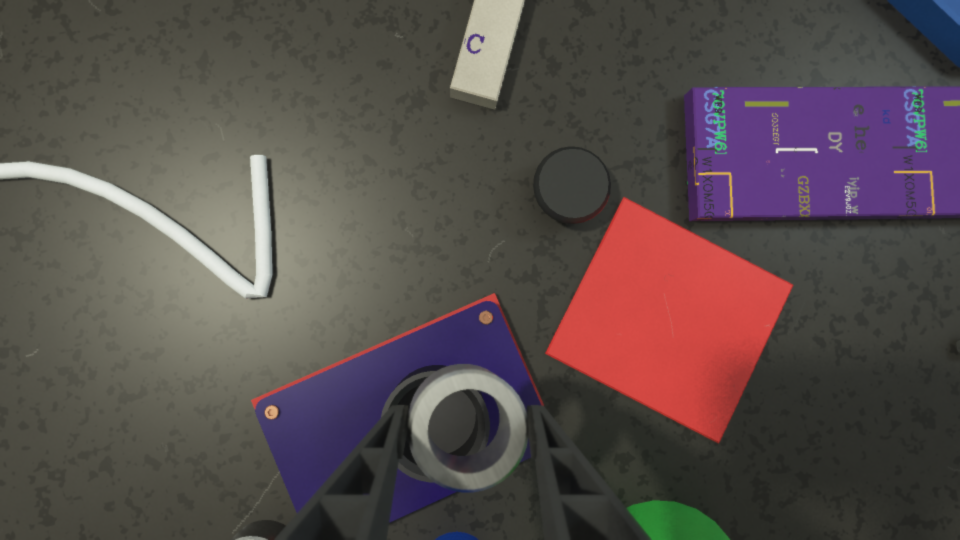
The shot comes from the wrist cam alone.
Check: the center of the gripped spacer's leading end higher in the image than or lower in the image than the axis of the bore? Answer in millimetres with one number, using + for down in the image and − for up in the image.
-9
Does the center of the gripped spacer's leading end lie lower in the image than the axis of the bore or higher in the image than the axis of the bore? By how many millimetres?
Higher, 9 mm
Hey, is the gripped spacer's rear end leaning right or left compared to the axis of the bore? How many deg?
Right, 3°
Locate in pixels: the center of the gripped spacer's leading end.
(463, 418)
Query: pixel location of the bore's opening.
(435, 426)
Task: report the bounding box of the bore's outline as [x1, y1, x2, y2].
[391, 382, 478, 470]
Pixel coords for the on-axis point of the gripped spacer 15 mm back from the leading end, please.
(468, 429)
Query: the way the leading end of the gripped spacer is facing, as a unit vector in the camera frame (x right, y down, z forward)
[-0.10, 0.08, 0.99]
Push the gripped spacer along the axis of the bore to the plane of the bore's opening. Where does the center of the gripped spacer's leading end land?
(460, 396)
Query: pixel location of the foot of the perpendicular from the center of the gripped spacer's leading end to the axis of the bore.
(430, 456)
